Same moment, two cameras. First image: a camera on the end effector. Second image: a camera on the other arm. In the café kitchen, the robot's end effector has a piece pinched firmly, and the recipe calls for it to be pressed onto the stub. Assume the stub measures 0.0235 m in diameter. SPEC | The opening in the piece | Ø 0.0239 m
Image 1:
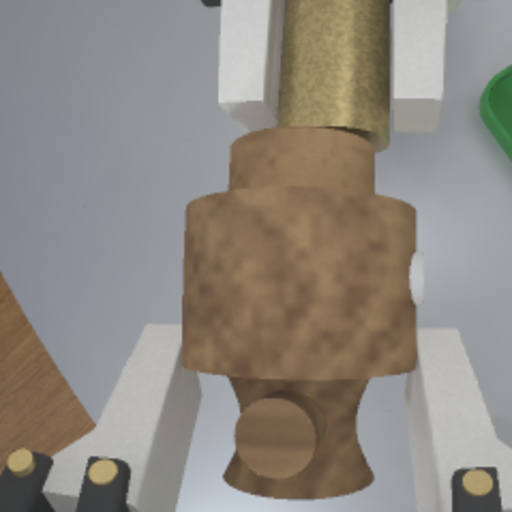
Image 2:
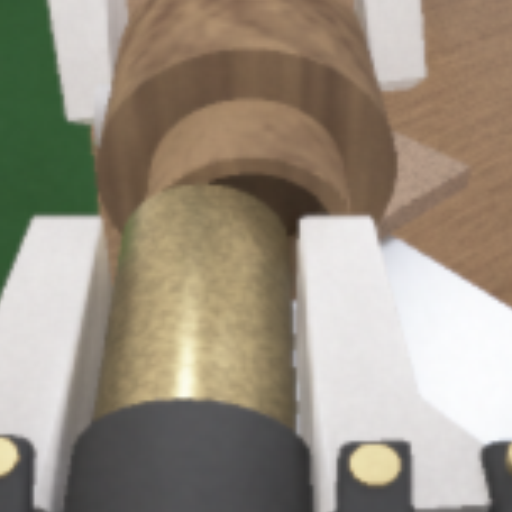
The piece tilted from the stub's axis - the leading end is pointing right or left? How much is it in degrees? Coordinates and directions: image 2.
1 degree right
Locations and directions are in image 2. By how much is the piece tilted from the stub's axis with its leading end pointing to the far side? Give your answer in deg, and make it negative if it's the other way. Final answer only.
2
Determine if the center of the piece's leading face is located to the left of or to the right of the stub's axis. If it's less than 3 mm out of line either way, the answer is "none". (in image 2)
right
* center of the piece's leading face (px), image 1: (302, 149)
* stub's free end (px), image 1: (332, 143)
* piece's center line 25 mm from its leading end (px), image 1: (300, 270)
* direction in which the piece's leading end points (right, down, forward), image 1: [0.01, -1.00, 0.08]
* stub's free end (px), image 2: (205, 250)
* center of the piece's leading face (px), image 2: (249, 240)
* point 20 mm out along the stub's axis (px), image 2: (210, 166)
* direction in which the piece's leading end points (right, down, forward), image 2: [0.02, 0.59, -0.81]
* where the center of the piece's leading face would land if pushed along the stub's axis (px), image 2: (249, 247)
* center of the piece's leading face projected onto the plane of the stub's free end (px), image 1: (303, 142)
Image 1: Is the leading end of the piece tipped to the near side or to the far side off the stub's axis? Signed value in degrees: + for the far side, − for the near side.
2
